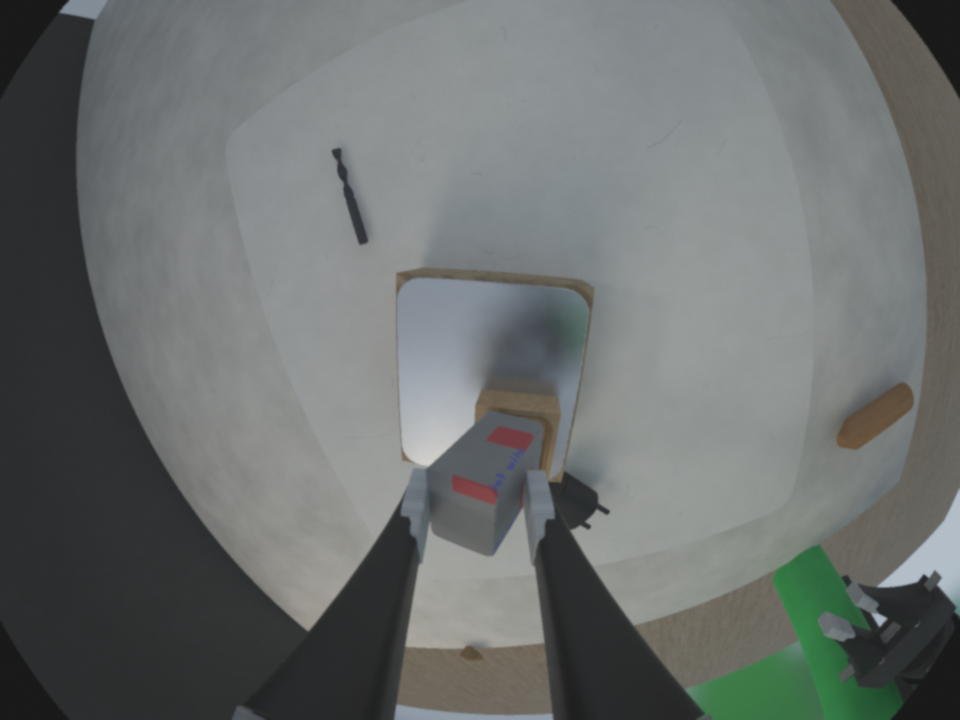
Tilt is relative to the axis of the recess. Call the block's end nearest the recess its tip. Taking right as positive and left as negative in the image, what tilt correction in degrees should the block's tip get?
-17.7°
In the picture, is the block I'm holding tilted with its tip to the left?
No
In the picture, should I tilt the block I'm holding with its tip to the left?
Yes
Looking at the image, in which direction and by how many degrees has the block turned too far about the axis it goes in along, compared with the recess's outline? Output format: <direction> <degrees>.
counterclockwise 2.2
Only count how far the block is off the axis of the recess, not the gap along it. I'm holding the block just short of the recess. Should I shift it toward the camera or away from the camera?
I should shift it away from the camera.
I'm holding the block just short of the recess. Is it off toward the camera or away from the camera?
It's off toward the camera.
